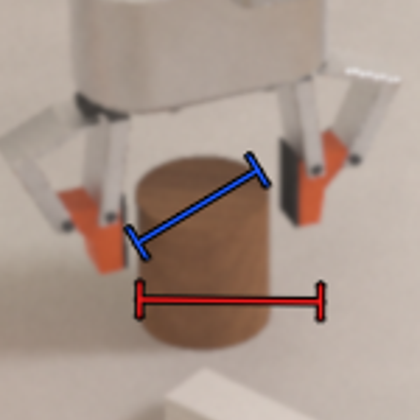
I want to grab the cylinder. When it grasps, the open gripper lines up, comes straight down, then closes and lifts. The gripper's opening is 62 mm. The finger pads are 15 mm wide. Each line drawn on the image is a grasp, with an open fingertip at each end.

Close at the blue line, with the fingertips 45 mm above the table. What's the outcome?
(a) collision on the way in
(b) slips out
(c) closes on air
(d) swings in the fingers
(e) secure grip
e
